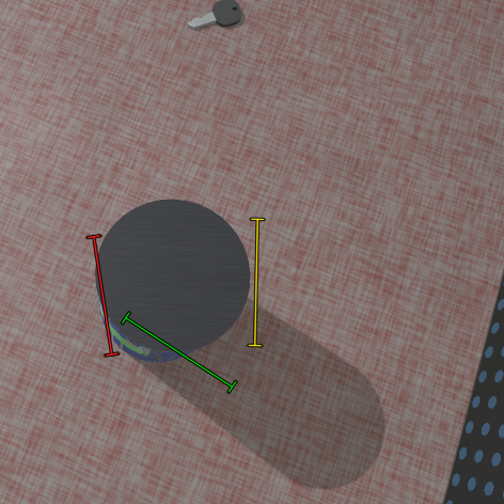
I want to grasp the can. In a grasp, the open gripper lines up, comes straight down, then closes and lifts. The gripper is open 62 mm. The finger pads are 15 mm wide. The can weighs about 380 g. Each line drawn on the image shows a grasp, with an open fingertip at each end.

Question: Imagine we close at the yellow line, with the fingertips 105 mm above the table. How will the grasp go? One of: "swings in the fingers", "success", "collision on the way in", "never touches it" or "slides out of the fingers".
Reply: slides out of the fingers
